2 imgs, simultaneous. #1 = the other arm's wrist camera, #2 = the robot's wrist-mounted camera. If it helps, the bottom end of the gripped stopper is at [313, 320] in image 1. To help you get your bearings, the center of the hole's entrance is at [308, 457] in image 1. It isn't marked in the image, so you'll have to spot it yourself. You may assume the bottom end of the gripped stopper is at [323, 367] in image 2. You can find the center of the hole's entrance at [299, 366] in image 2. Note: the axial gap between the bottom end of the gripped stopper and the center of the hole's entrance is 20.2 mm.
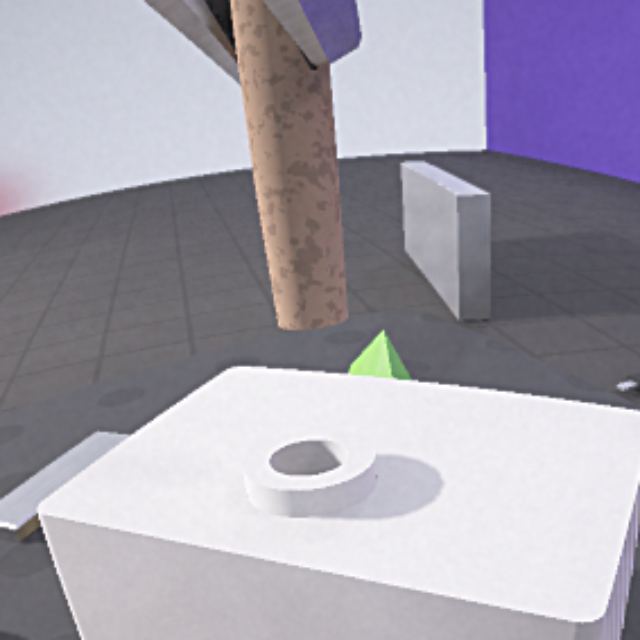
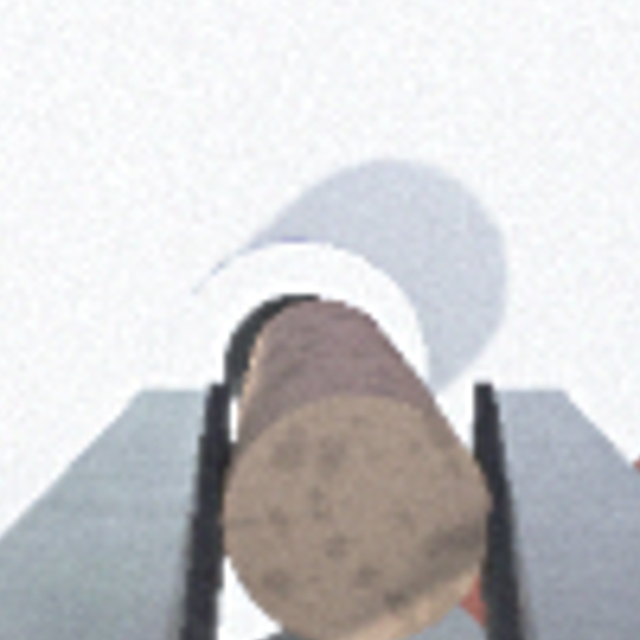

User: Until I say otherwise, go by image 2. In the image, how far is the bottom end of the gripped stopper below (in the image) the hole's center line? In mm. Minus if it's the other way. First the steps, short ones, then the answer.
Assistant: Tip at [323, 367], hole at [299, 366]
Gap along the axis ≈ 20.2 mm
Pushed straight in, it lands at [301, 328]
Its miss has a component of 38.2 px up in the image
Scale that way ≈ 12.59 px/mm
Offset = 38.2 / 12.59 = 3.0 mm
Answer: -3.0

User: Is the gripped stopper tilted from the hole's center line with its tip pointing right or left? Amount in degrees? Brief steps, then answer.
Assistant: Tip at [323, 367]
30 mm back along its center line: [341, 454]
If it were straight, that would be at [371, 454]
The difference has a component of 29.0 px left
At about 19.41 px/mm, that's 29.0 / 19.41 = 1.5 mm
Its back end leans asin(1.5 / 30) = 3° that way, so its tip points right
Answer: right, 3 degrees

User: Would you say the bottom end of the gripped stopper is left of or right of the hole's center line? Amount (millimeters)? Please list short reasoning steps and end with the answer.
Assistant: Tip at [323, 367], hole at [299, 366]
Gap along the axis ≈ 20.2 mm
Pushed straight in, it lands at [301, 328]
Its miss has a component of 2.2 px right
Scale that way ≈ 12.99 px/mm
Offset = 2.2 / 12.99 = 0.2 mm
Answer: right, 0.2 mm
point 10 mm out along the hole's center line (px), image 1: [301, 394]
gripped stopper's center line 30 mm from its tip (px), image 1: [288, 102]
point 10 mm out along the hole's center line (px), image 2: [309, 387]
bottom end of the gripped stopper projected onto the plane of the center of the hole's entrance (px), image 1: [326, 450]
